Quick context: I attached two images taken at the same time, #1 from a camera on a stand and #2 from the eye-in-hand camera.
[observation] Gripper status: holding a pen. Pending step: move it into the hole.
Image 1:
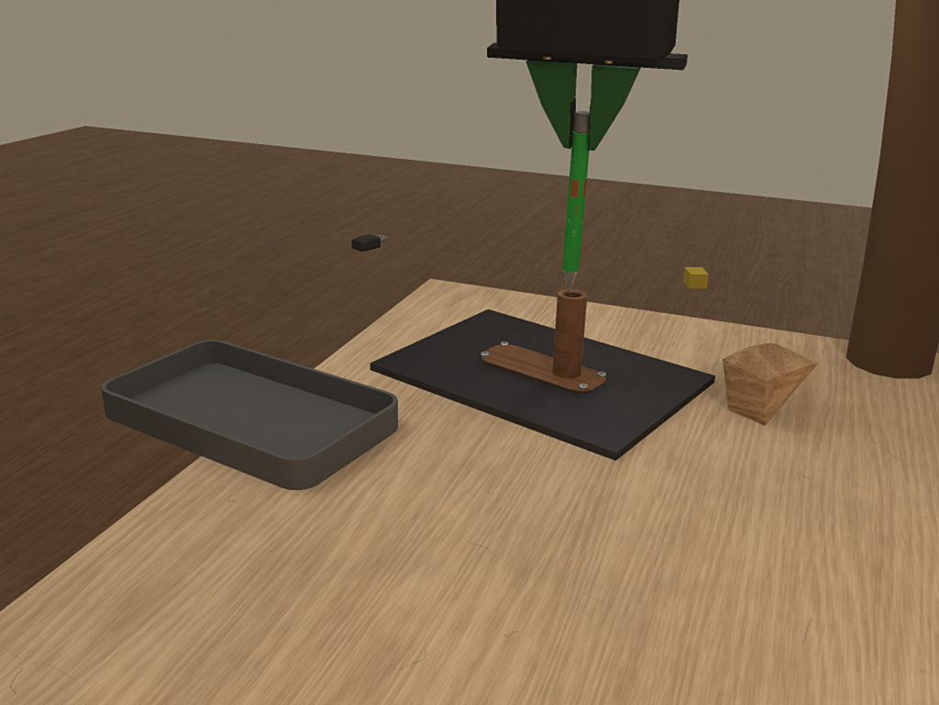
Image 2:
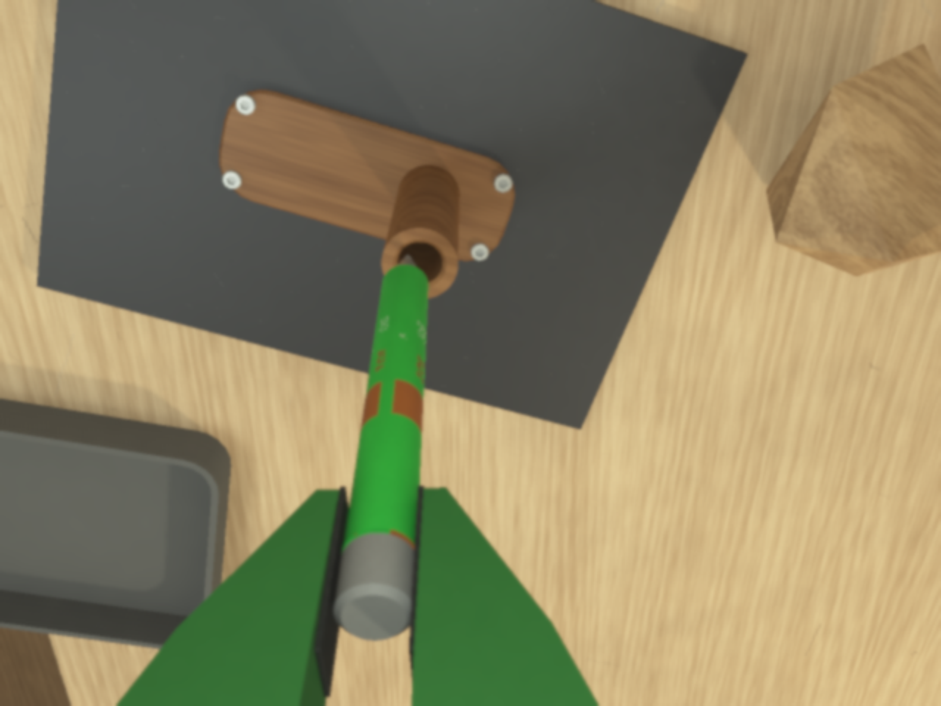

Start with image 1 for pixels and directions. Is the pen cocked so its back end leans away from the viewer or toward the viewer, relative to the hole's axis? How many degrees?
Toward, 3 deg
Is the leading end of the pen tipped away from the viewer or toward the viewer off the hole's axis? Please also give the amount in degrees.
Away, 3 deg
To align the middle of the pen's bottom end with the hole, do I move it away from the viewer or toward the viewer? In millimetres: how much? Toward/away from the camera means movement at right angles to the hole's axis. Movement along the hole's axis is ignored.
Toward, 2.5 mm
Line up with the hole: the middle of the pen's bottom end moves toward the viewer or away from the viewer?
Toward
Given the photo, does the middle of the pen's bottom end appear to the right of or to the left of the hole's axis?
Left
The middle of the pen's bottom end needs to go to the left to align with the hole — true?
No
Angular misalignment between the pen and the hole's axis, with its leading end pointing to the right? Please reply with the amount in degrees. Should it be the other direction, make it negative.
-1
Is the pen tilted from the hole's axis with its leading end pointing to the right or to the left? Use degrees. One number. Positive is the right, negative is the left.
-1
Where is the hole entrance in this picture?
(572, 293)
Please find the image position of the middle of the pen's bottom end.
(568, 292)
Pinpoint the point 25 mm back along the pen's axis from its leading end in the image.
(571, 254)
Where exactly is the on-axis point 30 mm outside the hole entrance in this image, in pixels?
(575, 248)
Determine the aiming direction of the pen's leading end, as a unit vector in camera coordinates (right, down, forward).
[-0.03, 0.90, 0.45]
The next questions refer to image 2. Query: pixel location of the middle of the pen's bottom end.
(408, 257)
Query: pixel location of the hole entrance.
(419, 264)
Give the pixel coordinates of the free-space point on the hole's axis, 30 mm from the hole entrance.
(412, 318)
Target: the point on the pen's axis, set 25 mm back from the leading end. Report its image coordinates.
(403, 304)
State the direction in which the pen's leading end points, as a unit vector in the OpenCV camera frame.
[-0.02, -0.51, 0.86]
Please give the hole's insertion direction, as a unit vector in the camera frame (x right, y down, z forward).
[0.00, -0.47, 0.88]
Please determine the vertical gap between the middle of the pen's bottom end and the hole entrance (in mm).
0.2 mm
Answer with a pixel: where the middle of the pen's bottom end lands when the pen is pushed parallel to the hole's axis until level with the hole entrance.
(408, 257)
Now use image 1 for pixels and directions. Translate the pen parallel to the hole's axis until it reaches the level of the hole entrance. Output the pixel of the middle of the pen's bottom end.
(568, 292)
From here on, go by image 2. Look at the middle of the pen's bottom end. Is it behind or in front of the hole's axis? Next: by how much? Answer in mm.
In front, 1.4 mm
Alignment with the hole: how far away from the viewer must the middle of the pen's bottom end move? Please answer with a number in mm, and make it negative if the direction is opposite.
1.4
